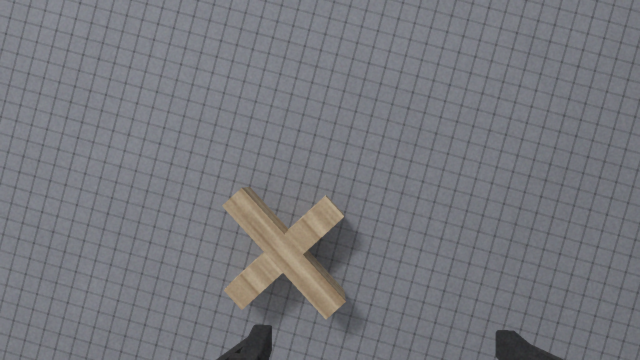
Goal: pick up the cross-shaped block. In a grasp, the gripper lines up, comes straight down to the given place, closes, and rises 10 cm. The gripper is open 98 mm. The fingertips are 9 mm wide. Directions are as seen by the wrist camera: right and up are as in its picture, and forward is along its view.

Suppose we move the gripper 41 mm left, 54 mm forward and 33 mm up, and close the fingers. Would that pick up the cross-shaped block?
Yes

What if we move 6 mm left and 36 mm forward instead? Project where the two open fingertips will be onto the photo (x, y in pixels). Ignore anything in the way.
[271, 307] and [449, 310]

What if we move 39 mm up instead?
[272, 249] and [494, 253]

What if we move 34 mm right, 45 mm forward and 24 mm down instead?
[341, 342] and [512, 346]

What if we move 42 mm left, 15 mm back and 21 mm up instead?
[162, 304] and [409, 309]
